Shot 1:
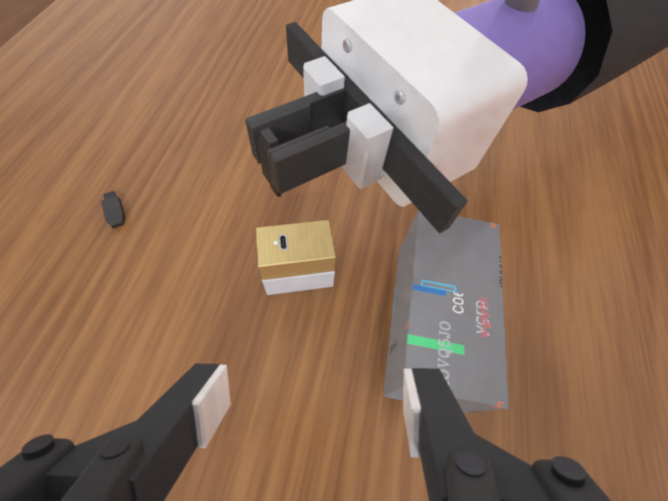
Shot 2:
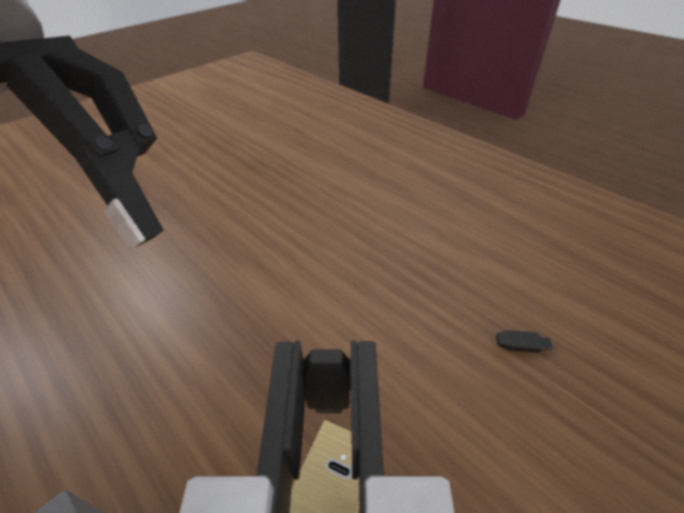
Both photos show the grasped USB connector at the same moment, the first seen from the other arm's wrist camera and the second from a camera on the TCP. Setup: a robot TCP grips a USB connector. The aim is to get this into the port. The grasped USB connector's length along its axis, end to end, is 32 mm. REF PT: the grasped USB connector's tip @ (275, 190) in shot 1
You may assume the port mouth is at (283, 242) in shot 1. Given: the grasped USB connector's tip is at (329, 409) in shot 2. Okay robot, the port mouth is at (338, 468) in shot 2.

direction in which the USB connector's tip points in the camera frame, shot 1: [-0.07, 0.50, 0.86]

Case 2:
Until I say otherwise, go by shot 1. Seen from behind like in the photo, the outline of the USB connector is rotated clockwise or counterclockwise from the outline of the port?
counterclockwise

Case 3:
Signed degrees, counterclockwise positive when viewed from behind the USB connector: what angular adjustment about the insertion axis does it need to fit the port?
-24
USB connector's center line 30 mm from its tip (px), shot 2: (326, 359)
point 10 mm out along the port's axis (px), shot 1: (281, 233)
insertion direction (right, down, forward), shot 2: [0.02, 0.71, 0.70]
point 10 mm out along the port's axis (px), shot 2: (338, 459)

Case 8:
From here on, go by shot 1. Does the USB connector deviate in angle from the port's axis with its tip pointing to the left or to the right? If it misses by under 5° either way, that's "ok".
ok
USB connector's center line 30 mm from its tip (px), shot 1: (269, 139)
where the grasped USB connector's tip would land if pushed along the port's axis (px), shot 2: (334, 468)
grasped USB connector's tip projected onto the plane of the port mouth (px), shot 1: (284, 244)
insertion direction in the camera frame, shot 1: [-0.05, 0.47, 0.88]
